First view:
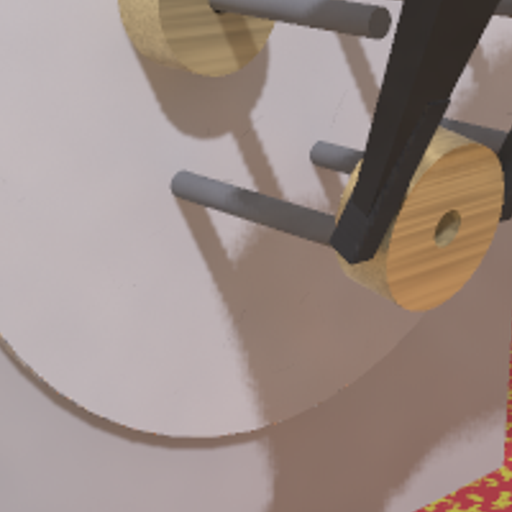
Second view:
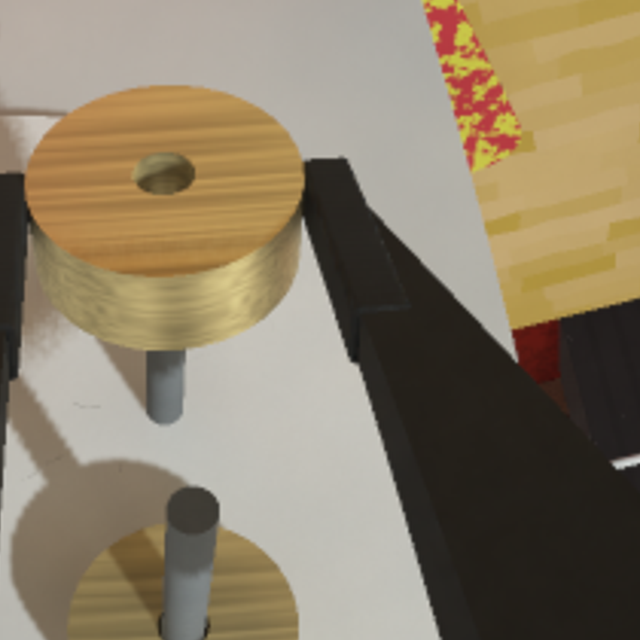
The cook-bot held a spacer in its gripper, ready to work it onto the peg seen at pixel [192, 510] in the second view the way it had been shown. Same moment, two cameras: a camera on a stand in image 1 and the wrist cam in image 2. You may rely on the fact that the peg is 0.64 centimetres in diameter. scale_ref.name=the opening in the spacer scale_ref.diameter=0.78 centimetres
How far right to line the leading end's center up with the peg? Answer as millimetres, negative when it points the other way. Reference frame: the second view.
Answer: 4.4
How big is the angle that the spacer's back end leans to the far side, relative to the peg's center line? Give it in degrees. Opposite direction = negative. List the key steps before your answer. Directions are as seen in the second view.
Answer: Leading end at (167, 249)
10 mm back along its center line: (165, 194)
If it were straight, that would be at (168, 204)
The difference has a component of 10.6 px to the far side
At about 6.48 px/mm, that's 10.6 / 6.48 = 1.6 mm
Its back end leans asin(1.6 / 10) = 9° that way, so its leading end points to the near side
So: 9
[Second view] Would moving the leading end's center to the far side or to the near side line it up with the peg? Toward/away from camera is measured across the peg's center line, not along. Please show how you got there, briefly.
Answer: The second view: leading end at (167, 249), peg at (192, 510)
The first view: leading end at (394, 202), peg at (380, 23)
Let g be the gap along the axis, d the offset away from the second view's camera, and s the offset to the right in the second view
s ≈ -4.4 mm
In the second view it looks 33.4 mm out along the axis: 0.39 g + 0.92 d + 0.03 s = 33.4
In the first view it looks 8.7 mm out along the axis: 0.75 g + 0.07 d - 0.66 s = 8.7
Solving: g = 4.5 mm, d = 34.5 mm
So: near side
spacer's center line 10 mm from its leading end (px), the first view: (433, 221)
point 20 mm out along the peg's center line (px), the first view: (461, 37)
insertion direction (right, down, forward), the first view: [-0.73, -0.21, 0.65]
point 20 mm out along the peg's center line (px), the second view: (198, 437)
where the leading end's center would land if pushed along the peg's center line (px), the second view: (167, 269)
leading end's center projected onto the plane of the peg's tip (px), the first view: (376, 197)
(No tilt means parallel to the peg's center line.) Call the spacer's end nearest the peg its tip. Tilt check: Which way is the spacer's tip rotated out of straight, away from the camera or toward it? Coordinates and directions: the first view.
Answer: The tip is rotated 4° toward the camera.
